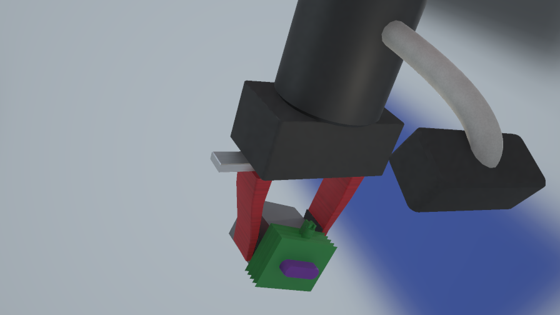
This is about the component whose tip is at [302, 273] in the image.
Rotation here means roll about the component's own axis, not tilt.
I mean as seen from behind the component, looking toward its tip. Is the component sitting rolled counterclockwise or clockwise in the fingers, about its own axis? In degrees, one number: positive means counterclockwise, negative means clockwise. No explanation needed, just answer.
15
